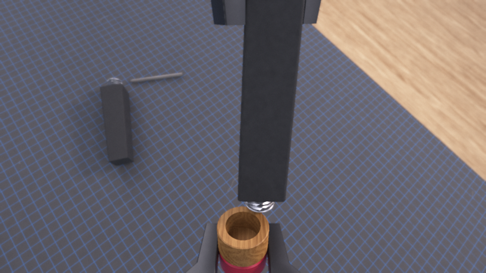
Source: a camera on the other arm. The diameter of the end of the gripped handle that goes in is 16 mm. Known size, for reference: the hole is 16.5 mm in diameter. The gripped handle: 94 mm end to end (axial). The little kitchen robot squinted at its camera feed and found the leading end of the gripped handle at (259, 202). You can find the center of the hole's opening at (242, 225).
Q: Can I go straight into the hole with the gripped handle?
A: No. Shift the gripped handle 8 mm to the left and 15 mm nearer to the camera. Then guide it straight in.
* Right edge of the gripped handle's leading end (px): (272, 202)
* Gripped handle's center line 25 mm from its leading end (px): (261, 163)
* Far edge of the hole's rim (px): (243, 211)
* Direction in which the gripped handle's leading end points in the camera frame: [-0.01, 0.87, 0.49]
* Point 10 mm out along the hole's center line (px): (242, 209)

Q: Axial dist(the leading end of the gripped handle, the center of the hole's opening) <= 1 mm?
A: Yes
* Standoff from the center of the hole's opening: 0 mm
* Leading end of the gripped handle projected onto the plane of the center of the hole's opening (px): (259, 202)
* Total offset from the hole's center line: 17 mm
